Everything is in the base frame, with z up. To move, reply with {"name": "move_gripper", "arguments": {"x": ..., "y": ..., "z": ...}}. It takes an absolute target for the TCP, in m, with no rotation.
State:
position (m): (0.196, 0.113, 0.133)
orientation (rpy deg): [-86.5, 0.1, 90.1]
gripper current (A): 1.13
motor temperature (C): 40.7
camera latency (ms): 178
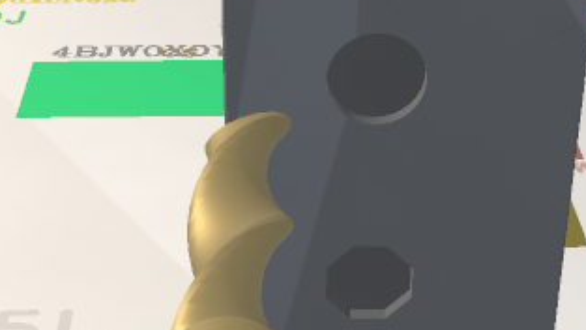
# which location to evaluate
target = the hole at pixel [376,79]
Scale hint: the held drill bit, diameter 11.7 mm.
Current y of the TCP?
0.113 m
